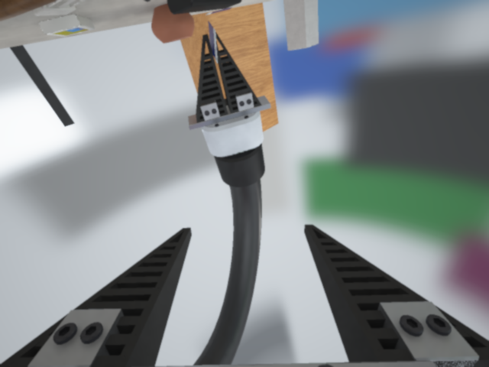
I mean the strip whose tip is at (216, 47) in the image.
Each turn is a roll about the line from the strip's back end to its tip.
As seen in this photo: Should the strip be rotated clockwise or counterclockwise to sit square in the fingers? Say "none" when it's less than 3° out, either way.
Counterclockwise
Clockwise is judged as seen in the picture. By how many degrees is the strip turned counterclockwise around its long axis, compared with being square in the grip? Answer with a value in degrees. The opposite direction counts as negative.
-11
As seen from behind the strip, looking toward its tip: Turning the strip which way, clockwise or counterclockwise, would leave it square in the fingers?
Clockwise
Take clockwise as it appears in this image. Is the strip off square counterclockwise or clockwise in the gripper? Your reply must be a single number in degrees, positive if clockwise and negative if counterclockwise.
+11
